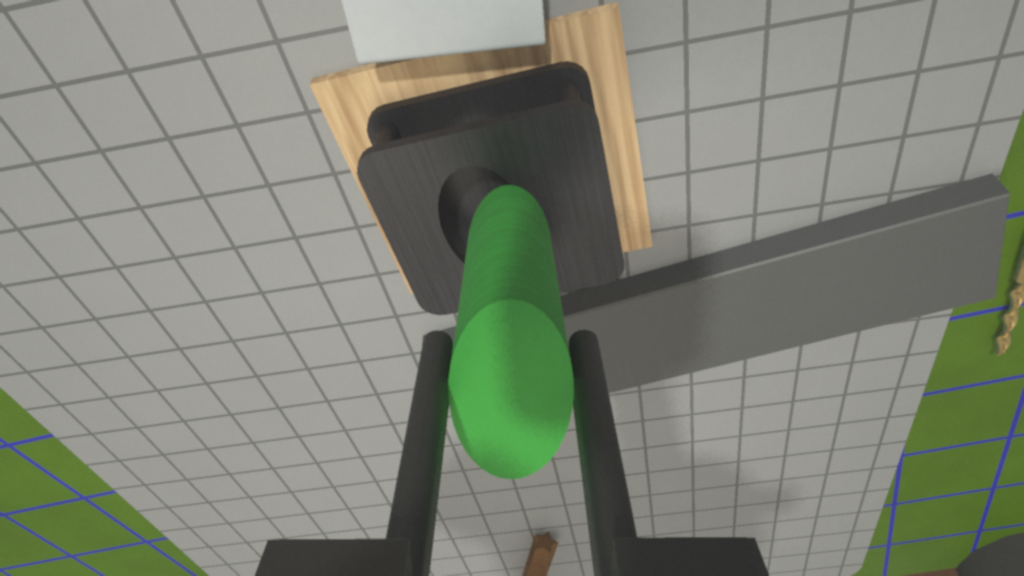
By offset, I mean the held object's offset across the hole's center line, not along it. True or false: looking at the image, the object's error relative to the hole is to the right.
True
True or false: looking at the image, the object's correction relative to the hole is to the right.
False
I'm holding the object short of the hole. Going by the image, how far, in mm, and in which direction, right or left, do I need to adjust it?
5.6 mm, left
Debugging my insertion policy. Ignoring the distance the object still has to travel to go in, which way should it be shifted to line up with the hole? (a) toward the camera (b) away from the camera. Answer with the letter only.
a
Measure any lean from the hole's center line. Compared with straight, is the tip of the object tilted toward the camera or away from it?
The tip is tilted 19.0° away from the camera.
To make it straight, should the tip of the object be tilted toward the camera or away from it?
The tip should be tilted 19.0° toward the camera.
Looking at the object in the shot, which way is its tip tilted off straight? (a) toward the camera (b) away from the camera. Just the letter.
b
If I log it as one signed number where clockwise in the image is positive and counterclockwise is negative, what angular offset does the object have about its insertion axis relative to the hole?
13.8°
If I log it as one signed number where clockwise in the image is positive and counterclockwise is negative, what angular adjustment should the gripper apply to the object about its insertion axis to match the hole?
-13.8°
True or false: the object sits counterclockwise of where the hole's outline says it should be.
False.
